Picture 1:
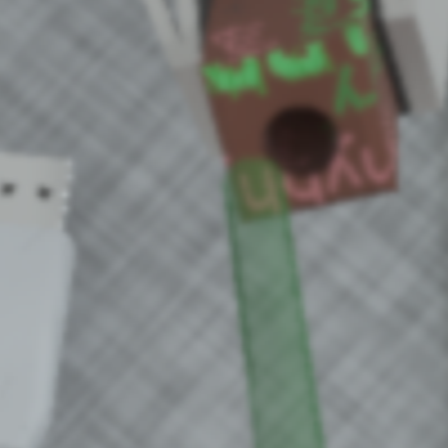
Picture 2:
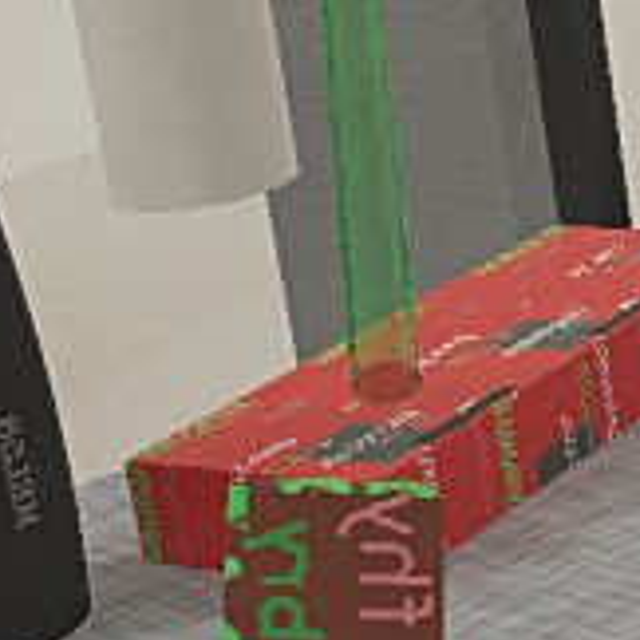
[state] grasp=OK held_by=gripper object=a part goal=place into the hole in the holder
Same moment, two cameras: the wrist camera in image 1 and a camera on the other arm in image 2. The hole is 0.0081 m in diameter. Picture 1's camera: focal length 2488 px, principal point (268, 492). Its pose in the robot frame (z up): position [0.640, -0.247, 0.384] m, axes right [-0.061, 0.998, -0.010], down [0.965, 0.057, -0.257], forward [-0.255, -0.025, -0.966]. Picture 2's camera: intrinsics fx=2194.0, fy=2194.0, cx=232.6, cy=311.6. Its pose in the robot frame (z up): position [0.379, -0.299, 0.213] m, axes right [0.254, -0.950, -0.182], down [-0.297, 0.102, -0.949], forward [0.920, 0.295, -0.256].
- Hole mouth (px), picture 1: (301, 141)
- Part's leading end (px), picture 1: (253, 184)
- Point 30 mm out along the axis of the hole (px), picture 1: (288, 262)
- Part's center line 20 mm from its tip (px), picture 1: (270, 307)
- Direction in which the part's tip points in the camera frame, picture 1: [-0.08, -0.66, 0.75]
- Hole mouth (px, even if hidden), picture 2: (334, 516)
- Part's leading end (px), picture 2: (387, 383)
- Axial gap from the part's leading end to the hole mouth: 11.7 mm
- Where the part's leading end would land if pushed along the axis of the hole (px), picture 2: (385, 513)
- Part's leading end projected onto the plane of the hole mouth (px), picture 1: (259, 140)
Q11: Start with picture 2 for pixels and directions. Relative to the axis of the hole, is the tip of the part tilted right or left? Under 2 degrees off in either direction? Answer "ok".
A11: Right
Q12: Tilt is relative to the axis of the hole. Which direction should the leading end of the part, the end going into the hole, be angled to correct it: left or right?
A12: left
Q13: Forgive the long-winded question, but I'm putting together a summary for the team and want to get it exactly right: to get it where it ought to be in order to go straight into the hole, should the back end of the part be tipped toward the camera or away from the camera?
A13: Toward
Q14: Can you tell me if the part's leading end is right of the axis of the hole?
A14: Yes
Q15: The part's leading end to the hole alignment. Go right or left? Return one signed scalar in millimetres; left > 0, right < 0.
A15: 4.1
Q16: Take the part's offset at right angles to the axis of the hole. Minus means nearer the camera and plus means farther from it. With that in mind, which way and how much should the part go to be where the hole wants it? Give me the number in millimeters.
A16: +1.1 mm
